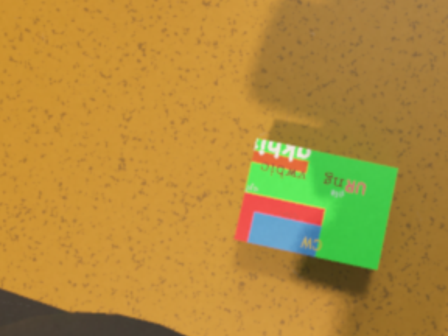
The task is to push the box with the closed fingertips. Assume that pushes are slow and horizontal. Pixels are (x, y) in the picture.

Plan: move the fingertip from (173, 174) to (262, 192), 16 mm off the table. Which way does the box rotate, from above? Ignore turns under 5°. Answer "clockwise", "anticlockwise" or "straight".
straight
